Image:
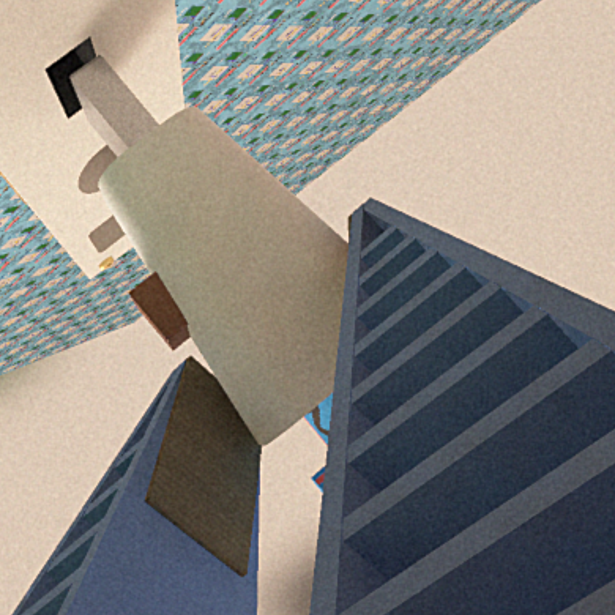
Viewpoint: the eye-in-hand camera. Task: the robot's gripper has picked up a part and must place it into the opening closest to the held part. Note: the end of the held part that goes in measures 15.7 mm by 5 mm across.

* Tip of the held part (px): (92, 88)
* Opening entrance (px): (78, 80)
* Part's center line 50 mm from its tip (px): (326, 369)
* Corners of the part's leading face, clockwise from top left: (69, 76), (99, 54), (112, 98), (86, 118)
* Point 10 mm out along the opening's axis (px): (125, 137)
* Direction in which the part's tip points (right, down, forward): [-0.64, -0.77, -0.01]
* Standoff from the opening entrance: 1.9 mm
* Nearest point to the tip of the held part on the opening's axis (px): (87, 91)
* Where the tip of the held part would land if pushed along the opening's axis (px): (83, 77)
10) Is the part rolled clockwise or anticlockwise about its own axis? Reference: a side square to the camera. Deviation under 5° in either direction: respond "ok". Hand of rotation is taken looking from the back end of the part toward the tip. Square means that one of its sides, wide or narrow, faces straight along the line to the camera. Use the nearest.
Clockwise
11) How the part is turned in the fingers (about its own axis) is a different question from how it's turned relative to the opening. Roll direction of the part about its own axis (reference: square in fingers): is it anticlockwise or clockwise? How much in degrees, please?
Clockwise, 28°
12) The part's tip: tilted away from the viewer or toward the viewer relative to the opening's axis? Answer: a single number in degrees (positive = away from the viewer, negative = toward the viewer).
0
